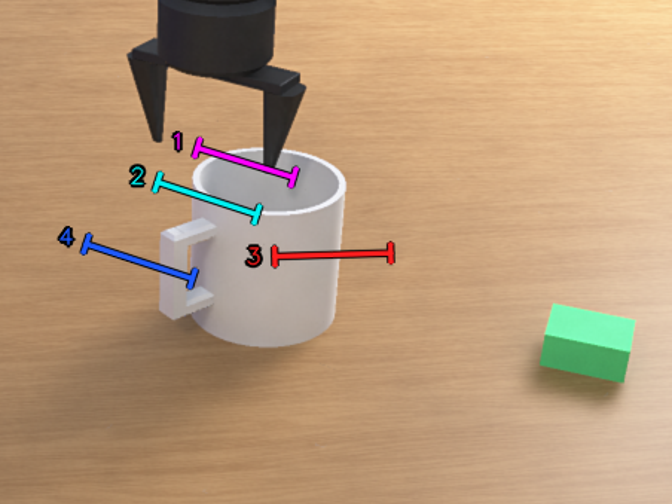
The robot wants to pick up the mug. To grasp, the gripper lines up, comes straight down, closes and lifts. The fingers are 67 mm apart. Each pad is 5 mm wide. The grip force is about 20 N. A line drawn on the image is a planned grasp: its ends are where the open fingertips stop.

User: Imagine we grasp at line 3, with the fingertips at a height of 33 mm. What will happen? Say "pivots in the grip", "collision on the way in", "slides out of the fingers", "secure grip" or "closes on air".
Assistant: secure grip
